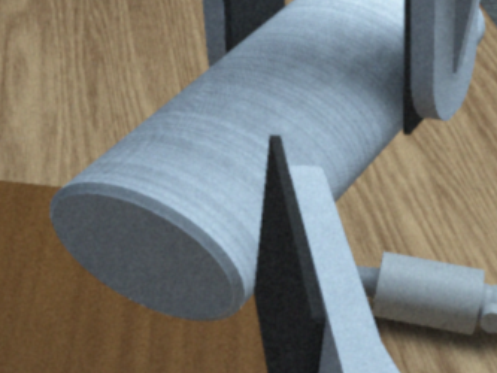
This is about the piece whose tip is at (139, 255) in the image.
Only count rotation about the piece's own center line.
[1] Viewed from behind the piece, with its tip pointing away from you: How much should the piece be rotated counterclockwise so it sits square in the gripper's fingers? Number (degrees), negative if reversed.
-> -16
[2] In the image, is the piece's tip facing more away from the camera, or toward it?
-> Toward
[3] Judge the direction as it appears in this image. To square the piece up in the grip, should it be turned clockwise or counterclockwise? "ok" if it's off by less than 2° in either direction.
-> Counterclockwise
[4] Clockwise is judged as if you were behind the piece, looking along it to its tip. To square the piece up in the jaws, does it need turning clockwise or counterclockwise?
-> Clockwise
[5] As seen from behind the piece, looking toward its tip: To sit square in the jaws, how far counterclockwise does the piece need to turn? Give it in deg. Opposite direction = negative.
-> -16
